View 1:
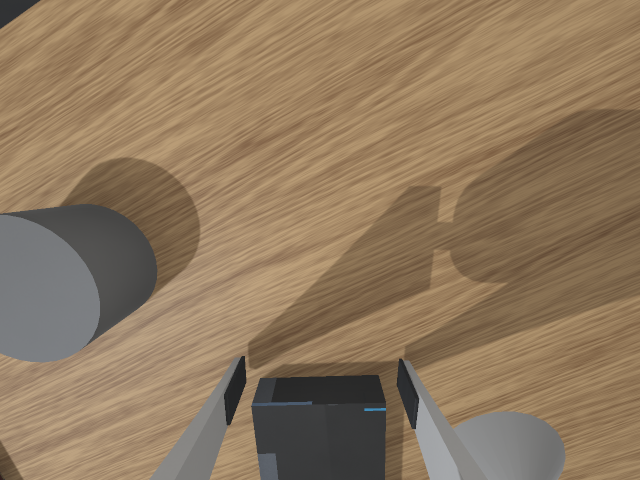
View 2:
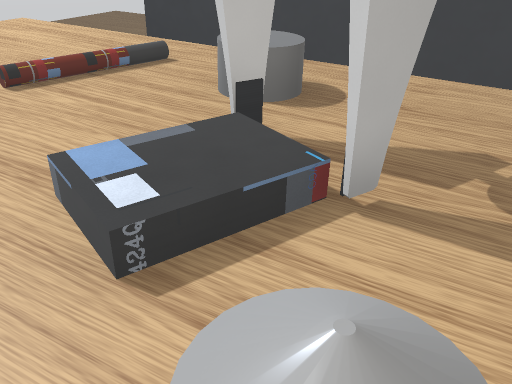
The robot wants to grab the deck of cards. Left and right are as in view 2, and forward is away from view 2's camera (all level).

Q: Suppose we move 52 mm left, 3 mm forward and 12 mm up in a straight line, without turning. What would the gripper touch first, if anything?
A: The deck of cards
